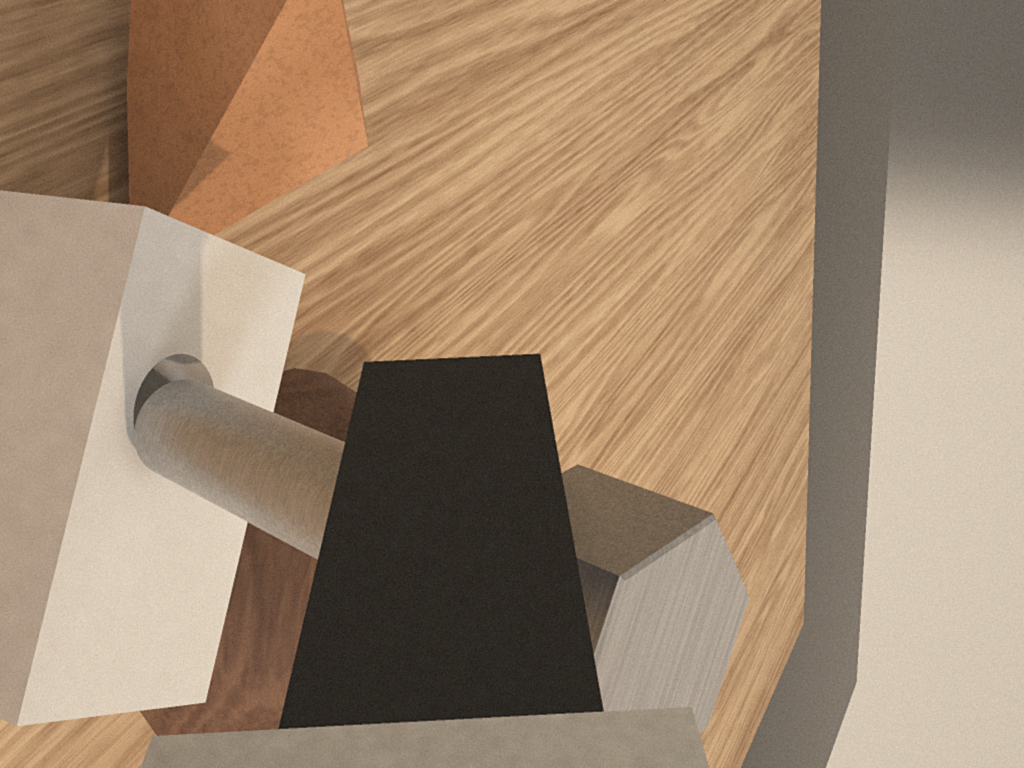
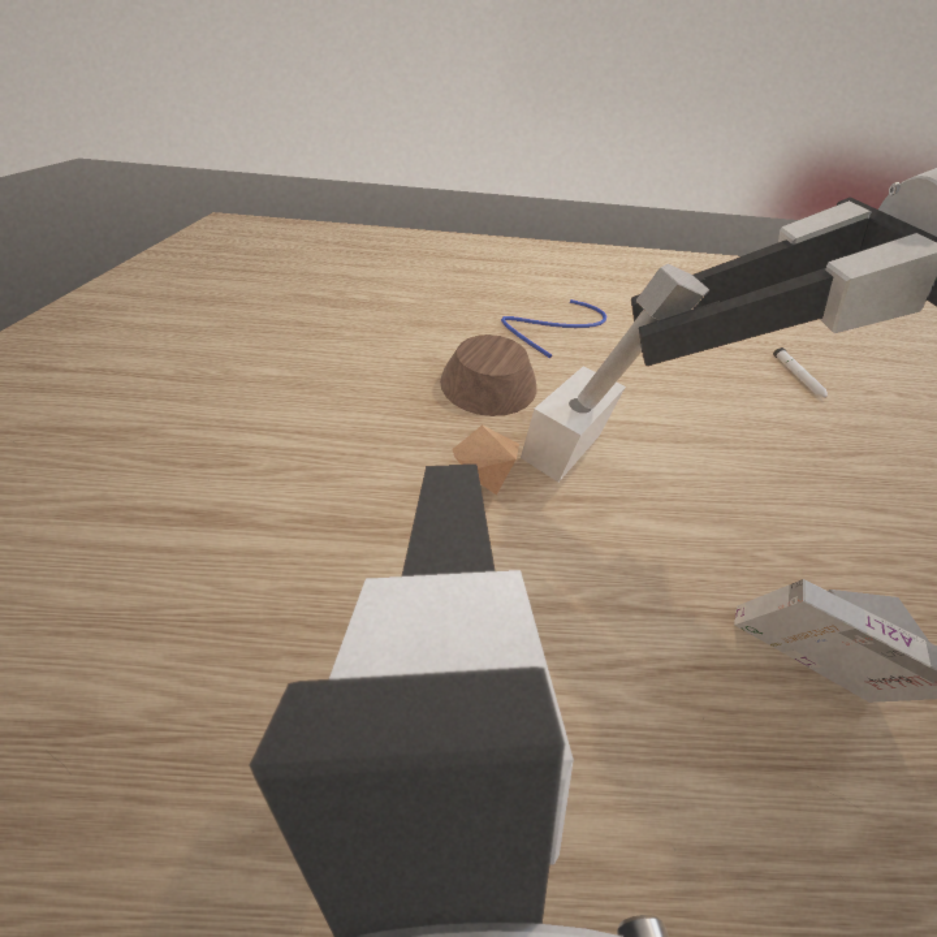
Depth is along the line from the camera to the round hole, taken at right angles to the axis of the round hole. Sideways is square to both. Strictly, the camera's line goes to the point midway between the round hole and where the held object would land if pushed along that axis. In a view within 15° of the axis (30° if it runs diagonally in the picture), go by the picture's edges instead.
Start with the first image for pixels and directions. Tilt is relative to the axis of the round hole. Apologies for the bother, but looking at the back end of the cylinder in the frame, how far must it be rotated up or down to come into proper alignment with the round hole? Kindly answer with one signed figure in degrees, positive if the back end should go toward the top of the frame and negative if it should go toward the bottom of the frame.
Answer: +7.3°
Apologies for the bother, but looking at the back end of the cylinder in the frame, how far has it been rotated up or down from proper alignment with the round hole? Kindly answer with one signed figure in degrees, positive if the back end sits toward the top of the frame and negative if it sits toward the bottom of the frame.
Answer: -7.3°
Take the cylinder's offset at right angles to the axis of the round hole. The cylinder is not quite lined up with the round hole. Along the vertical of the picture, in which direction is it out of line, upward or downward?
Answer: Downward
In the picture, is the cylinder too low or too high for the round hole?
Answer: It's too low in the picture.
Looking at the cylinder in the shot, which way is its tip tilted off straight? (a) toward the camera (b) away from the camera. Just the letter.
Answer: b
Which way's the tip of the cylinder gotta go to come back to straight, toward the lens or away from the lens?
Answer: Toward
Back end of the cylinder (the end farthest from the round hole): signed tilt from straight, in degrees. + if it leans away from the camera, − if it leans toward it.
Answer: -12.0°
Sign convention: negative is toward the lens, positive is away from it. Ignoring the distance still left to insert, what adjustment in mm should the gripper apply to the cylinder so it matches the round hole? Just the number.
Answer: 3
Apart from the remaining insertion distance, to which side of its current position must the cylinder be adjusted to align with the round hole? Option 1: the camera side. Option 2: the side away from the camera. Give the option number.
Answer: 2
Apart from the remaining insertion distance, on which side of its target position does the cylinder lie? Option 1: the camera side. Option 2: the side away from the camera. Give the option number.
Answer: 1
